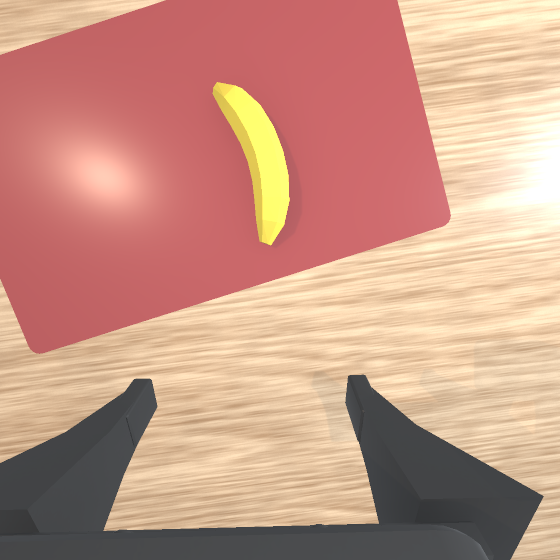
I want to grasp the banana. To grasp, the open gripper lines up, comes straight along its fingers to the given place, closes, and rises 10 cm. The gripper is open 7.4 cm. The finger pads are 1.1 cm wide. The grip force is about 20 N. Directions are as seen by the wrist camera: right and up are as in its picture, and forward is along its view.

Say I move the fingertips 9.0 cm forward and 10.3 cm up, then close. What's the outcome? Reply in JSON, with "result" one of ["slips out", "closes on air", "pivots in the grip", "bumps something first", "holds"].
{"result": "holds"}

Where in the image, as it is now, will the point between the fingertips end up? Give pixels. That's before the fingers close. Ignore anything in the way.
[264, 198]

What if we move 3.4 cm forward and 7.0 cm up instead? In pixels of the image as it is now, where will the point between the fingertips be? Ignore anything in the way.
[258, 227]

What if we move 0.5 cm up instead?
[251, 378]
